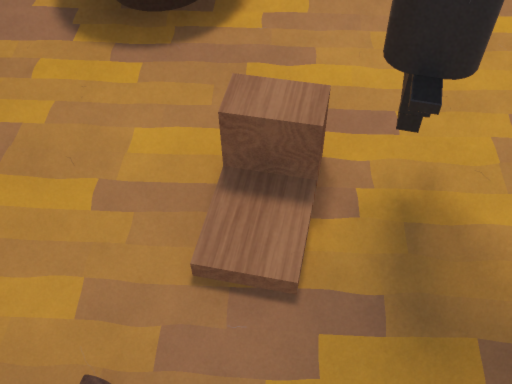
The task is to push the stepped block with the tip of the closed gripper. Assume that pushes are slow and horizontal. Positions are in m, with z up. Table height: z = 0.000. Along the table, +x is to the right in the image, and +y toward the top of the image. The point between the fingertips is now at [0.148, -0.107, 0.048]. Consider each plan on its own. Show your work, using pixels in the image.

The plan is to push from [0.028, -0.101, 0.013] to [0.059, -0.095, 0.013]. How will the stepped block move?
Center of mass: [269, 162]
Path: [194, 160] to [246, 151]
Looking along the push, its line passes 0.019 m left of the center of mass.
Pushing on the left turns it clockwise.
Answer: It slides, and turns clockwise by about 15° (seen from above).

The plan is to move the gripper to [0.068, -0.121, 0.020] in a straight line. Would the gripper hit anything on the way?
Path of the gripper's tip: [407, 122] to [260, 176]
Height above the table: 0.048 m to 0.020 m
After 0.043 m, a finger hits the stepped block at [322, 126].
Answer: Yes

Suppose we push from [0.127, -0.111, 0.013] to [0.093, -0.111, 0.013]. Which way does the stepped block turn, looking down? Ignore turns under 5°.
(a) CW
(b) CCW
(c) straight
Center of mass: [269, 162]
Path: [360, 170] to [302, 171]
The line of the push goes through the center of mass.
That leaves almost no lever to turn it.
Answer: c

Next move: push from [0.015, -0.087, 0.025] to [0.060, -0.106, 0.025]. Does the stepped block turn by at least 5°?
Center of mass: [269, 162]
Path: [173, 129] to [247, 150]
The line of the push goes through the center of mass.
That leaves almost no lever to turn it.
Answer: No.

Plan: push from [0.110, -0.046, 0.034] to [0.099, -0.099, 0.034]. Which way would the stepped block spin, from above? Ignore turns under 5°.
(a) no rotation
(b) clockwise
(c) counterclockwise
Center of mass: [269, 162]
Path: [325, 73] to [313, 131]
Looking along the push, its line passes 0.022 m left of the center of mass.
Pushing on the left turns it clockwise.
Answer: b

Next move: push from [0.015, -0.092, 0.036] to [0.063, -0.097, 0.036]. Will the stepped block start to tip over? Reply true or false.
Center of mass: [269, 162]
Path: [169, 121] to [252, 127]
The push is 0.036 m up, and the edge of the base is 0.029 m past the center of mass.
Tipping takes table friction over about 0.8, and most tables have less.
Answer: false

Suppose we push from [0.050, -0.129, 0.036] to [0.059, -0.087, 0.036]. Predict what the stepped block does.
Center of mass: [269, 162]
Path: [226, 169] to [245, 114]
Looking along the push, its line passes 0.019 m left of the center of mass.
Pushing on the left turns it clockwise.
Answer: It slides, and turns clockwise by about 35° (seen from above).

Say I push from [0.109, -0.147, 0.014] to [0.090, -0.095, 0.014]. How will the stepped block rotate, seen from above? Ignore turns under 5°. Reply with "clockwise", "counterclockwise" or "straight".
Center of mass: [269, 162]
Path: [337, 218] to [297, 150]
Looking along the push, its line passes 0.021 m right of the center of mass.
Pushing on the right turns it counterclockwise.
Answer: counterclockwise
